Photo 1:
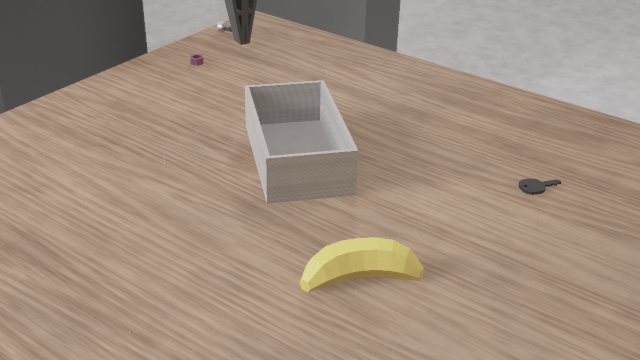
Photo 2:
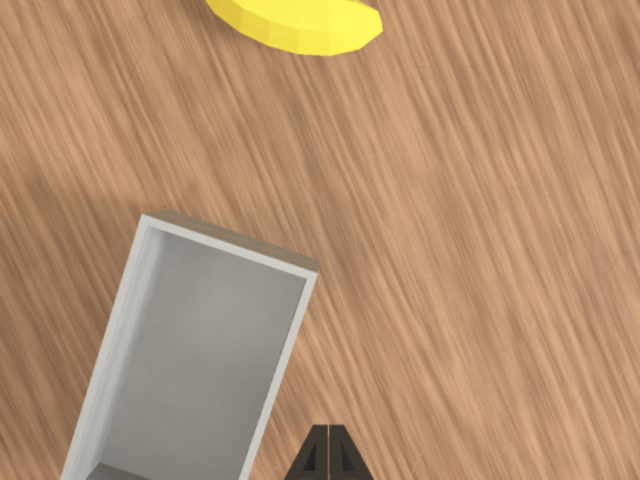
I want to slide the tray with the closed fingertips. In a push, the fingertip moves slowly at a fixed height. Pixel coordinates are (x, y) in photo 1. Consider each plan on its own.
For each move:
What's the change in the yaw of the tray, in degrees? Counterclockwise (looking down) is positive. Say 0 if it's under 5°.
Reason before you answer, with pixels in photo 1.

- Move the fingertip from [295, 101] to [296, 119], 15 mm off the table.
Center of mass: [297, 143]
The line of the push goes through the center of mass.
That leaves almost no lever to turn it.
Answer: 0

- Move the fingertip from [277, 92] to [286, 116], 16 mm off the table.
Center of mass: [297, 143]
The line of the push goes through the center of mass.
That leaves almost no lever to turn it.
Answer: 0
